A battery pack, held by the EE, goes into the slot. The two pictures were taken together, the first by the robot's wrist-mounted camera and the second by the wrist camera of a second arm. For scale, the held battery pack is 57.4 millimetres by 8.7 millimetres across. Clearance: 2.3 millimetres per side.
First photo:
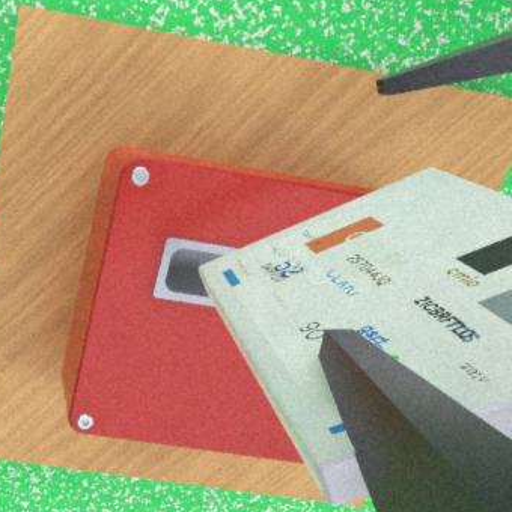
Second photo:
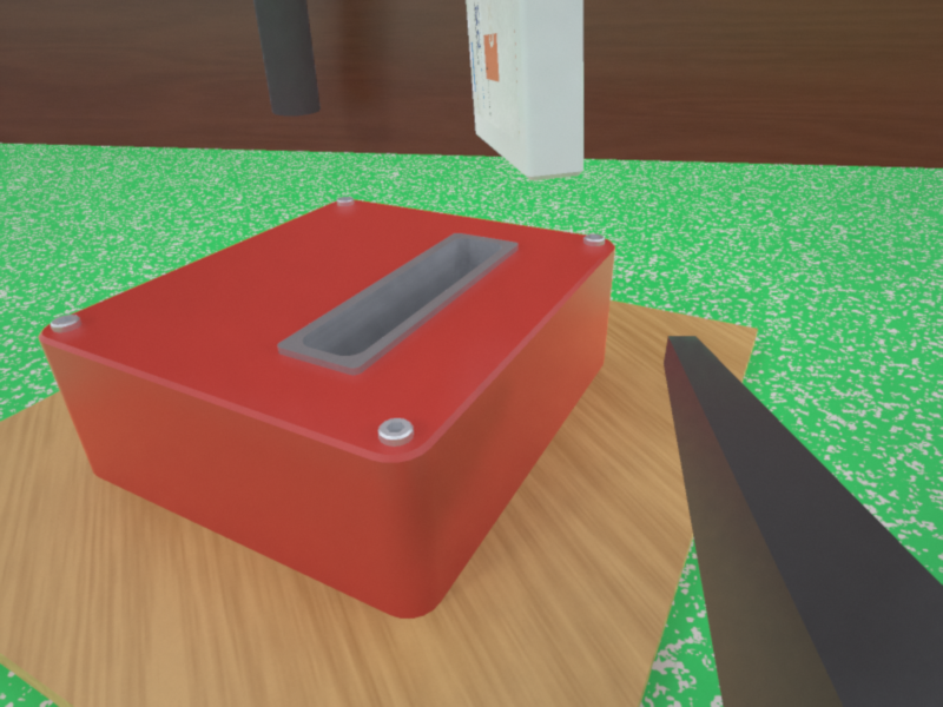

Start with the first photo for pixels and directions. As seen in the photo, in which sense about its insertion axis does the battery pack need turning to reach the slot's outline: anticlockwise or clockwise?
clockwise
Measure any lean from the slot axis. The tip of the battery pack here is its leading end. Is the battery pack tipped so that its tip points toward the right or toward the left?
Its tip points toward the right.
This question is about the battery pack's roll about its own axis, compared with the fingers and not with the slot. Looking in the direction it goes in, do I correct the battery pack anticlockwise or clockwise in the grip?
clockwise
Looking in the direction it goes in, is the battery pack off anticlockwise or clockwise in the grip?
anticlockwise
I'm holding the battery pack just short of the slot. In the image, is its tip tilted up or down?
Up
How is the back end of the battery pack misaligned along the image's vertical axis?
Tilted down
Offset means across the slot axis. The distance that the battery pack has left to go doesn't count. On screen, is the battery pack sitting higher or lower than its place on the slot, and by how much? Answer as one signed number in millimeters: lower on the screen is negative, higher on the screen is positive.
+21.6 mm
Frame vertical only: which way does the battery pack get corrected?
Toward the bottom
